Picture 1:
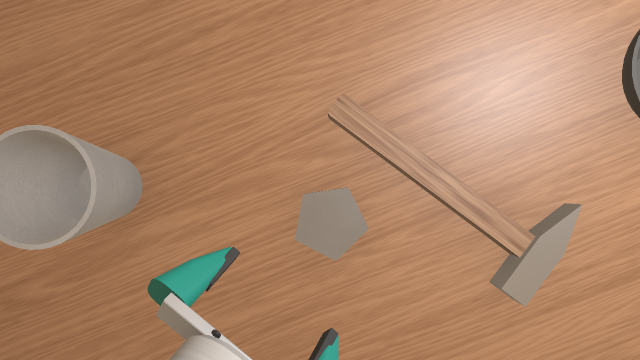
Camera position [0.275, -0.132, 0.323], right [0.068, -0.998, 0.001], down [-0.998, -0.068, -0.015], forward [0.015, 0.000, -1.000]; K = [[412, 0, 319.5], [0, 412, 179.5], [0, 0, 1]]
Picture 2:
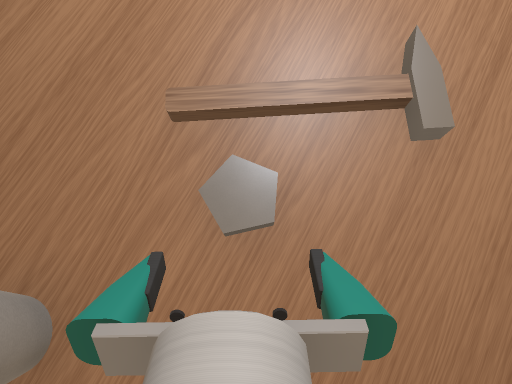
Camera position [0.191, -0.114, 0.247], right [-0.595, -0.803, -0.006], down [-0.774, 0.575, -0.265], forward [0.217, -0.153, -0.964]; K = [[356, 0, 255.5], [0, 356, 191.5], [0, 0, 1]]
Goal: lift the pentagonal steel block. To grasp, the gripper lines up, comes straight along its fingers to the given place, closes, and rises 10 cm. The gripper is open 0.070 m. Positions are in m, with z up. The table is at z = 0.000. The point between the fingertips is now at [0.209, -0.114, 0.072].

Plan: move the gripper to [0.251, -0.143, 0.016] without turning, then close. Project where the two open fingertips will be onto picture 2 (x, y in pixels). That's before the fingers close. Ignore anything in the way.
[187, 190] and [291, 189]

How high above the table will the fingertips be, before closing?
0.016 m

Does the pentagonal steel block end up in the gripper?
No

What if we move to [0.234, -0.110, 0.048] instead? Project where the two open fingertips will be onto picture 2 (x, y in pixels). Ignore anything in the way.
[145, 231] and [269, 228]

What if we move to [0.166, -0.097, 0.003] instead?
[205, 339] and [314, 337]

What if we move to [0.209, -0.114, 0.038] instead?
[180, 264] and [301, 262]

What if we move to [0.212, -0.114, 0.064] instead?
[165, 256] and [302, 253]
